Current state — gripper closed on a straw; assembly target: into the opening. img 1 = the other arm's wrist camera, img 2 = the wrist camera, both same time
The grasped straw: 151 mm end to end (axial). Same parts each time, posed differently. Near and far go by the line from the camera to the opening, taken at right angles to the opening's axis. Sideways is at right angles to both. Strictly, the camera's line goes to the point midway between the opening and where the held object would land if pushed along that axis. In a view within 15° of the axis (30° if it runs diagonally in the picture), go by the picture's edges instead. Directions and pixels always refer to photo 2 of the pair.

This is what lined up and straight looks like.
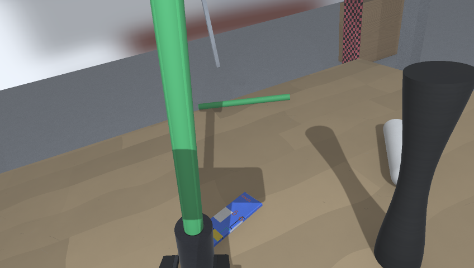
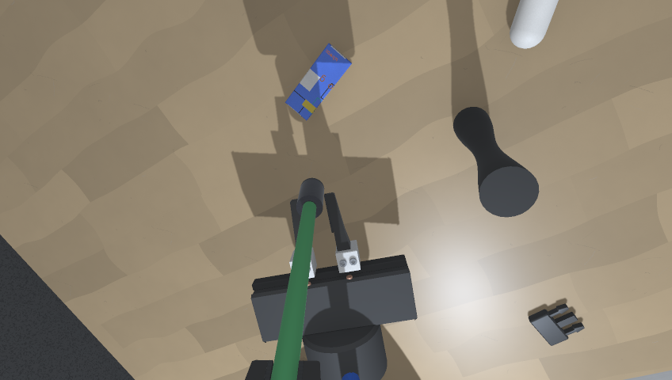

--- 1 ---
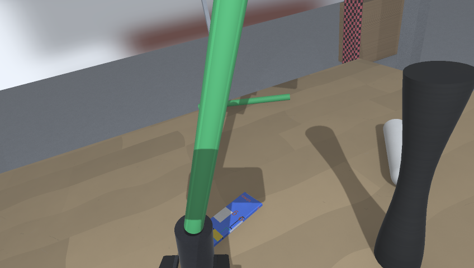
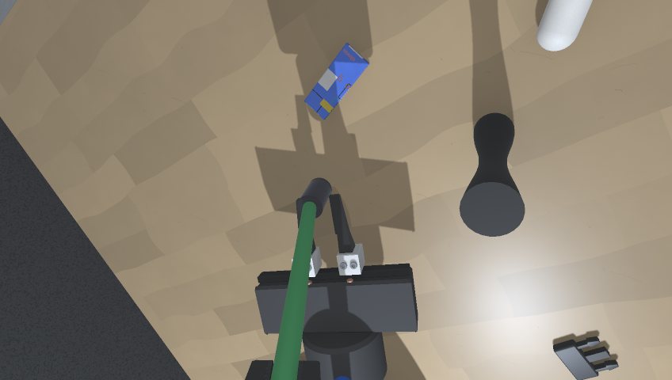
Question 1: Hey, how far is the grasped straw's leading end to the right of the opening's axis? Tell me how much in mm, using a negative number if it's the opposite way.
-0.1
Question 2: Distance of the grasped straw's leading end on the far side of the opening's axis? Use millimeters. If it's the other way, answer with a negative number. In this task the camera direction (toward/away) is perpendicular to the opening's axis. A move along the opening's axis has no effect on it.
-0.3

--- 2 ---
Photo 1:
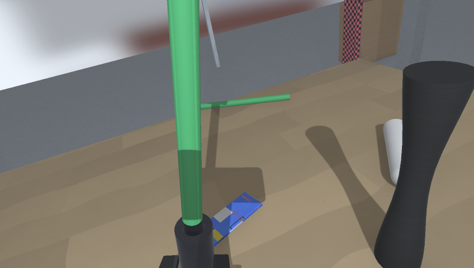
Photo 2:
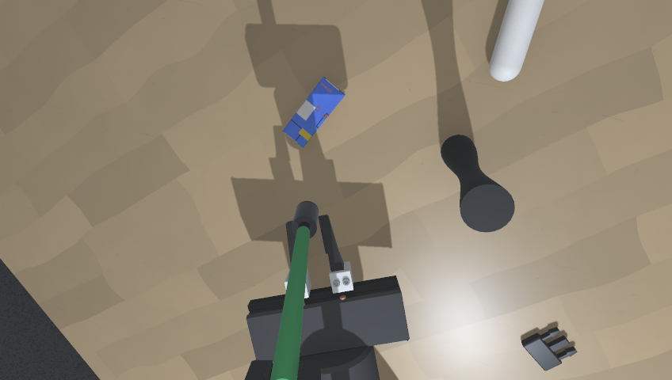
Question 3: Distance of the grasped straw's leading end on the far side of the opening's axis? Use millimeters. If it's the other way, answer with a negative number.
0.2

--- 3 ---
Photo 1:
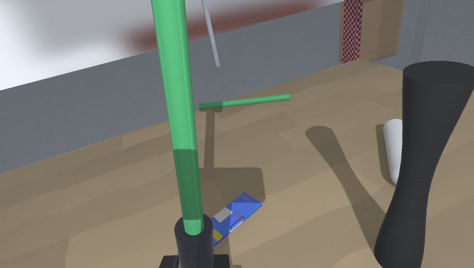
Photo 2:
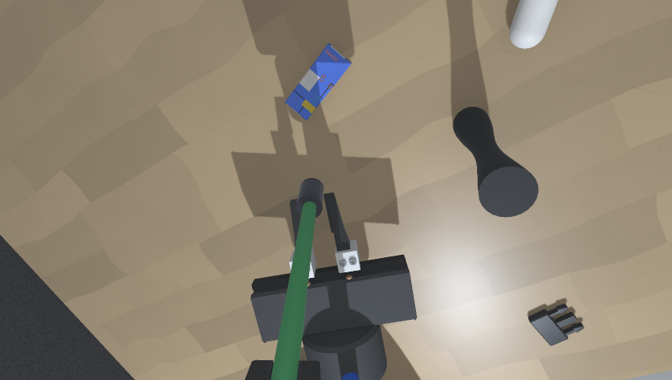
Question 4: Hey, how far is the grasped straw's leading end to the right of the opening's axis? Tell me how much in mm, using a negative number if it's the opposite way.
0.3
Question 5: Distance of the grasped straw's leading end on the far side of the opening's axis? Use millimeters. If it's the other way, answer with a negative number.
-0.1

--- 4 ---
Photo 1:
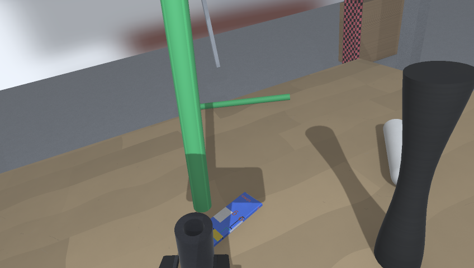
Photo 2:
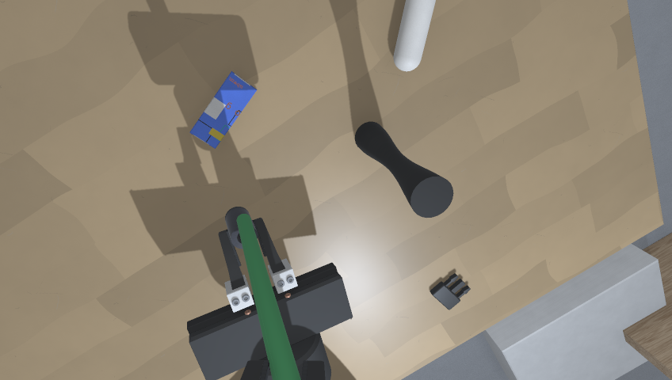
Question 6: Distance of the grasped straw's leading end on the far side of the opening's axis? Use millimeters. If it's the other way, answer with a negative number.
-13.6
